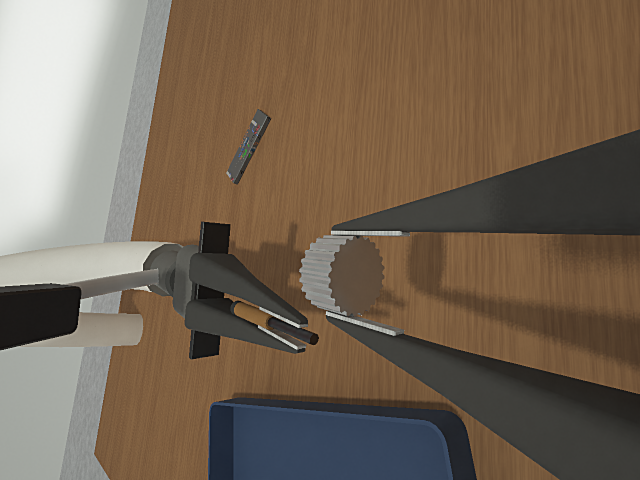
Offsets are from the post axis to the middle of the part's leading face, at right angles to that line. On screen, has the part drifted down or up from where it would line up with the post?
Up
